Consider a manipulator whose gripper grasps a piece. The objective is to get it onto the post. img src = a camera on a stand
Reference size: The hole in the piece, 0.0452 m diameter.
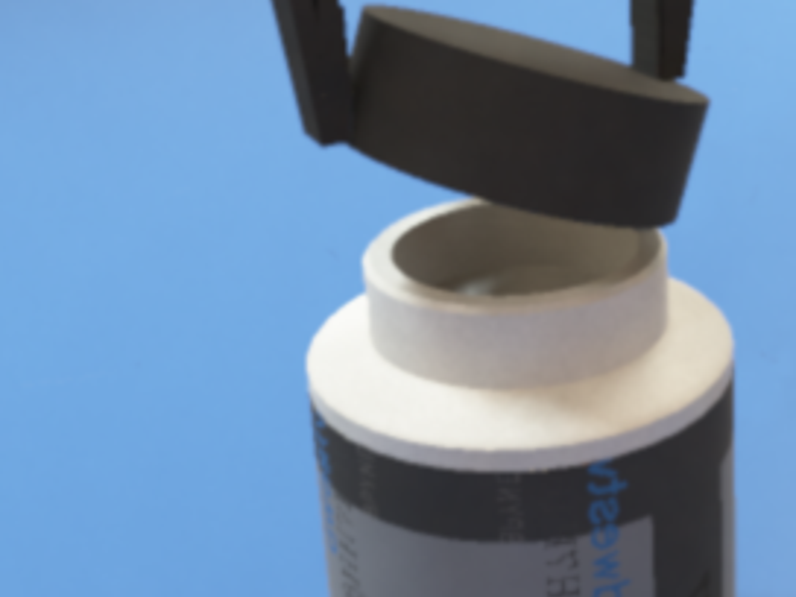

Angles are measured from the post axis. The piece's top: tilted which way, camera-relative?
Away from the camera.
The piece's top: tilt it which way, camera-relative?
Toward the camera.
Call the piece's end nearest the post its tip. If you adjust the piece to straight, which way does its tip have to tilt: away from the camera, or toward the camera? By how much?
Away from the camera, 9 degrees
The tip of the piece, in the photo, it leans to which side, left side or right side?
left
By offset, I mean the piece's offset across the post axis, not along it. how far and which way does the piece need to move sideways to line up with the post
0.8 mm right
